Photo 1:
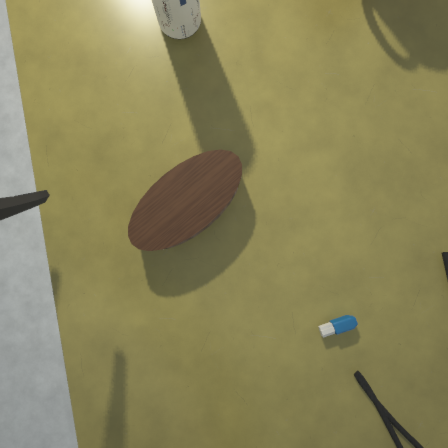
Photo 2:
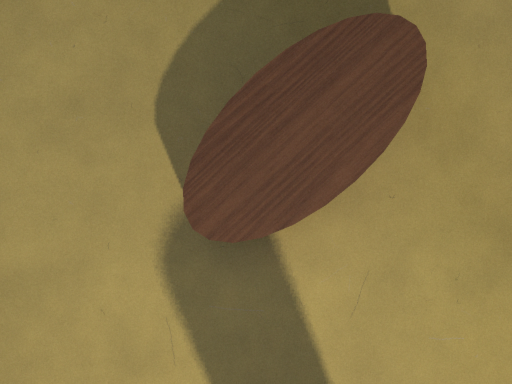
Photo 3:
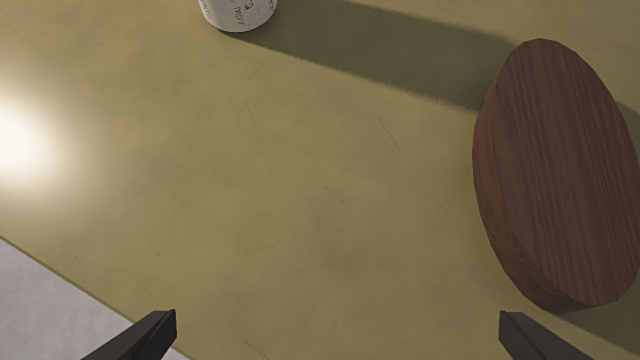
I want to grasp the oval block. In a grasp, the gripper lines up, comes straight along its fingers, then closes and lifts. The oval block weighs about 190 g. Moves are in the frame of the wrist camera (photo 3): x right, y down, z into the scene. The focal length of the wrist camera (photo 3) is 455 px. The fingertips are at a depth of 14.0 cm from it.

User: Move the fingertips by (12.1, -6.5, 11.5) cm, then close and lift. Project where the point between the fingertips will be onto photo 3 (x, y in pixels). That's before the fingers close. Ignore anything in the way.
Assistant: (544, 142)

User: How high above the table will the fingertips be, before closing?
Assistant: 1.9 cm

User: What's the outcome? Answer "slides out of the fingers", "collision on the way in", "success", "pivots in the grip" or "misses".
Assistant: success

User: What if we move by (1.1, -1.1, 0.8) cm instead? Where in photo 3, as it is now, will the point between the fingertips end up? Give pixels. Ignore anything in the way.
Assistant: (368, 281)

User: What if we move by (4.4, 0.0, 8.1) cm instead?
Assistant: (419, 271)

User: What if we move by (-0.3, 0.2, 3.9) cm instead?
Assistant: (324, 296)

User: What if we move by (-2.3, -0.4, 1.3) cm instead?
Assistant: (265, 299)

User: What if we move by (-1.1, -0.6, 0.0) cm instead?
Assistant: (301, 303)

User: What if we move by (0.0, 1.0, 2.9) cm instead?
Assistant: (333, 327)

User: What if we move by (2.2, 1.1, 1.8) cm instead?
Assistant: (396, 338)

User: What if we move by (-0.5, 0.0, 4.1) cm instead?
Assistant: (319, 290)
